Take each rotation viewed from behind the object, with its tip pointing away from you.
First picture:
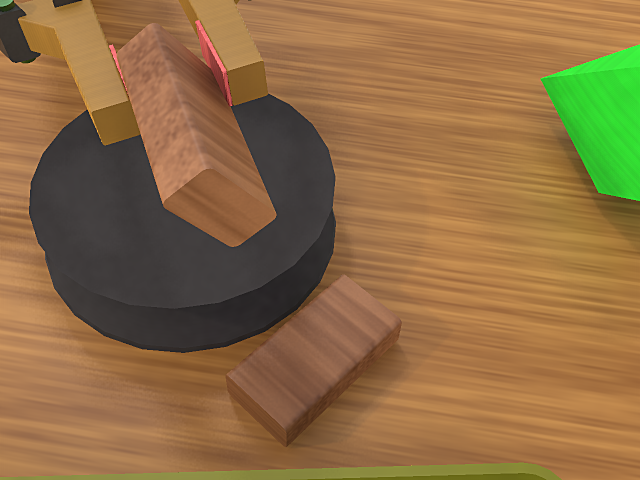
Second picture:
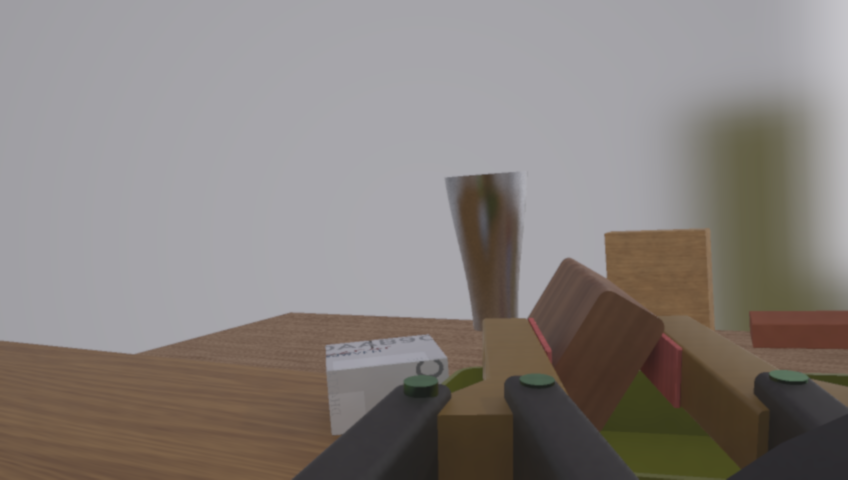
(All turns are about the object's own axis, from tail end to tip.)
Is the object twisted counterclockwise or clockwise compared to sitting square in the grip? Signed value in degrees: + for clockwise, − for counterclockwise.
31
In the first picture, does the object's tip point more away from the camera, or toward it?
toward
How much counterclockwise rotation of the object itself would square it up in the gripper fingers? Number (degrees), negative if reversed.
31
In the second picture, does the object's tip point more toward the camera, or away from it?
away
